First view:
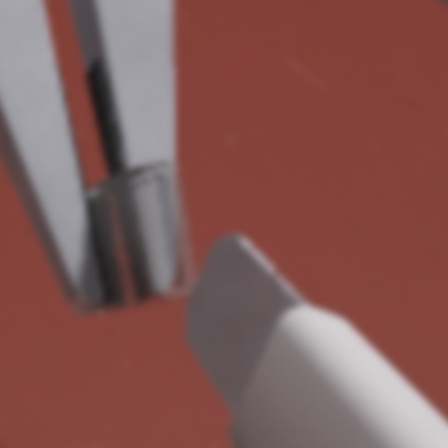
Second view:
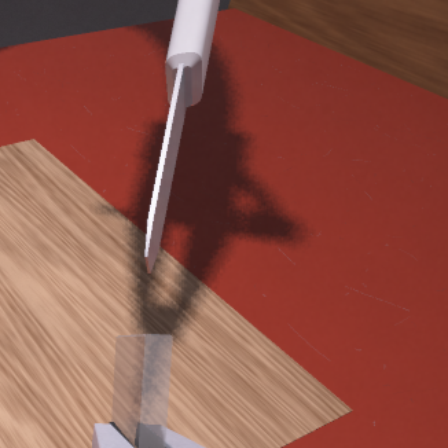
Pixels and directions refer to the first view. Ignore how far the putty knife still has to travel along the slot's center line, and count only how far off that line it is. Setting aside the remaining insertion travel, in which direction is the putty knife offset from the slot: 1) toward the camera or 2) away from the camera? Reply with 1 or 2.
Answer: 1

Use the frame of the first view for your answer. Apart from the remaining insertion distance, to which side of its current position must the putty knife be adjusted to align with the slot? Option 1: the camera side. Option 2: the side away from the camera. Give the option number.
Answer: 2

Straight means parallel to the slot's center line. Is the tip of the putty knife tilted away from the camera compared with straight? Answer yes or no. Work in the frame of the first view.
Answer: yes

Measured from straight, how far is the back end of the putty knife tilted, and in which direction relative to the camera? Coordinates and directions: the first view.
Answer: 15°, toward the camera

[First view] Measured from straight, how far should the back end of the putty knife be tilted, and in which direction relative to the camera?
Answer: 15°, away from the camera

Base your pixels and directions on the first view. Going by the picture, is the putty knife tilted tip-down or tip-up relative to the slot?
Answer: tip-up

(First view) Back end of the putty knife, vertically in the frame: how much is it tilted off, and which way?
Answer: 14°, down

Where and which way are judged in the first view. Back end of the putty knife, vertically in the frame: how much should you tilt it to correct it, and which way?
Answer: 14°, up

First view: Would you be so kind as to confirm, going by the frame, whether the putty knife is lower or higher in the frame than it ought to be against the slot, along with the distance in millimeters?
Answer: Lower, 7 mm

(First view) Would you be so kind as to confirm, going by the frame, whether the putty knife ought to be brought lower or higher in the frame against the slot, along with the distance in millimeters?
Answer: Higher, 7 mm

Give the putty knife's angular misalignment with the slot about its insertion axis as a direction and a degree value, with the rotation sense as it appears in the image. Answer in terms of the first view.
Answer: clockwise 28 deg

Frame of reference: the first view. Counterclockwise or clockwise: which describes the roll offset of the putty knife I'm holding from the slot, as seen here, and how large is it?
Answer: Clockwise, 28°.

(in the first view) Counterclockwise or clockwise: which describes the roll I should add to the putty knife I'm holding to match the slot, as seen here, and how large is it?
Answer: Counterclockwise, 28°.
